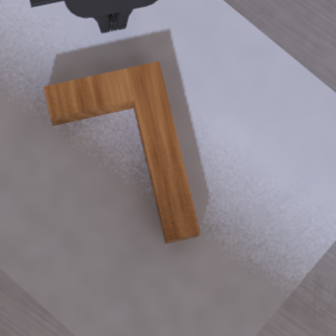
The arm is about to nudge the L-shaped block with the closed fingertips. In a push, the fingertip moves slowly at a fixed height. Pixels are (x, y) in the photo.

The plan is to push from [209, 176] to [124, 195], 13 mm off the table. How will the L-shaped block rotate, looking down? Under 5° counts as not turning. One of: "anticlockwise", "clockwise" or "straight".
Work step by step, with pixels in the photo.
In the photo, it goes mostly left.
The center of mass is at [138, 134].
The push's line passes below the center of mass.
Pushing left, below the center of mass, turns it clockwise.
Answer: clockwise
